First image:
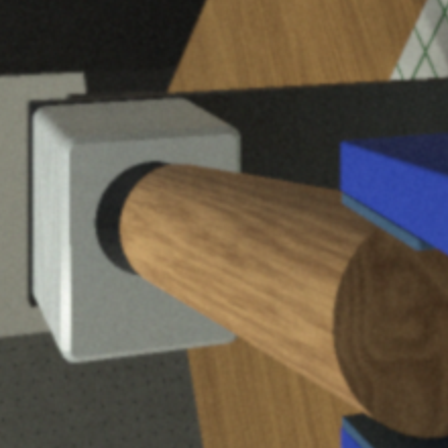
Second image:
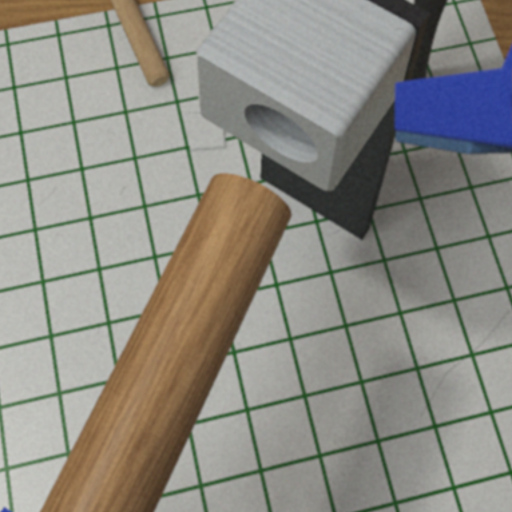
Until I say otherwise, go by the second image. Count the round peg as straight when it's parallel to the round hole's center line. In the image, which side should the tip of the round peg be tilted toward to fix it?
Right

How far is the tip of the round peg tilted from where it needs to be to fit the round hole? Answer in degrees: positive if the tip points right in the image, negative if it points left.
-9°

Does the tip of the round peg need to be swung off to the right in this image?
Yes.

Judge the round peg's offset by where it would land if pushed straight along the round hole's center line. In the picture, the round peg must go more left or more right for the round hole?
More left
